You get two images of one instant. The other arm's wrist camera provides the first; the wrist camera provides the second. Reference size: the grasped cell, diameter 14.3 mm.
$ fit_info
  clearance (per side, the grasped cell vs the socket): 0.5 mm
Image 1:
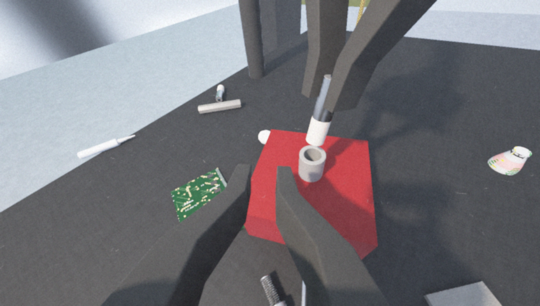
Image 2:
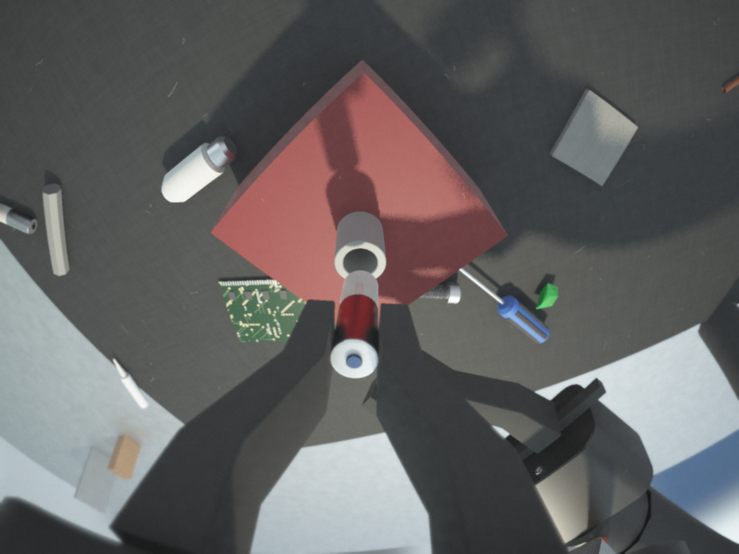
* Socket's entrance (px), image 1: [312, 154]
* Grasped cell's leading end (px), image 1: [314, 141]
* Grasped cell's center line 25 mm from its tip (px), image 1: [323, 113]
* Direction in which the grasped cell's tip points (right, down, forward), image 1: [-0.10, 0.78, 0.62]
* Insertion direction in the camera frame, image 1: [0.08, 0.67, 0.74]
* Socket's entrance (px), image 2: [360, 263]
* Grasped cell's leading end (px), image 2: [360, 286]
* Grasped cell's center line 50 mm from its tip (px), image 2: [354, 360]
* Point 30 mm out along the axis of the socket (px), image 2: [360, 309]
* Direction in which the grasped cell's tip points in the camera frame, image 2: [0.02, -0.41, 0.91]
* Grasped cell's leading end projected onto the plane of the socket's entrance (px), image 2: [360, 262]
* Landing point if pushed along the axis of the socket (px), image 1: [312, 154]

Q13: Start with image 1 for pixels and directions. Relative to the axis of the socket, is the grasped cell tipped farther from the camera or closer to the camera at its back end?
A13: Farther

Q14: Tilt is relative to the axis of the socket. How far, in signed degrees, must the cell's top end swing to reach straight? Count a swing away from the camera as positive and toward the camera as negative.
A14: -11.7°

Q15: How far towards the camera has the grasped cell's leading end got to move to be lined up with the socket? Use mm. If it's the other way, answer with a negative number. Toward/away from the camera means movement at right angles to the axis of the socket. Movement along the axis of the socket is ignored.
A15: 0.1

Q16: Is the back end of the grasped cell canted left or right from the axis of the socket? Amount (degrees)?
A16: Right, 7.9°

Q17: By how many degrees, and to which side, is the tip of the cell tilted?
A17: 7.9° to the left

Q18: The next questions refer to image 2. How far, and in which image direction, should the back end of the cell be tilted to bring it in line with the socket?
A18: 2.5° to the right
